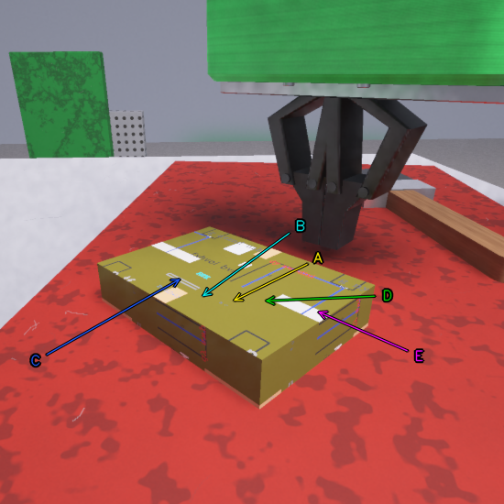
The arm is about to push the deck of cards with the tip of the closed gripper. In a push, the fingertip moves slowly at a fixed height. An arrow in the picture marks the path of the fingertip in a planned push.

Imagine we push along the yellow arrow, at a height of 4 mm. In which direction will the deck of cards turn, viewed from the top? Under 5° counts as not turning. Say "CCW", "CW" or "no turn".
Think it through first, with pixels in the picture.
The push goes from (307, 264) to (234, 300).
In the picture, it goes mostly left.
The center of mass is at (227, 293). Projected to the push's height, it's at (227, 303).
The push's line passes through the center of mass.
Pushing left, through the center of mass, slides it with almost no turn.
Answer: no turn
